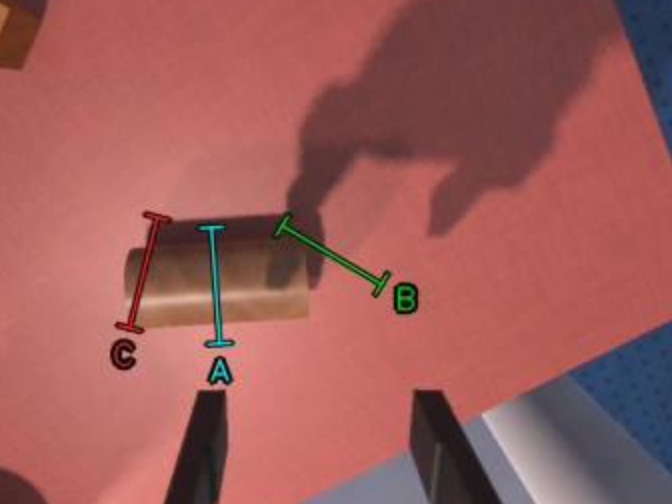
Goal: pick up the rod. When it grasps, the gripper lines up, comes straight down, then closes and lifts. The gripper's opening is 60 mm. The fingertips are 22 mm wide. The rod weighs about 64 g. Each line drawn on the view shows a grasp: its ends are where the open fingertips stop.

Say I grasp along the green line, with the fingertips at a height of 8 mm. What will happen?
A finger hits the rod on the way in.
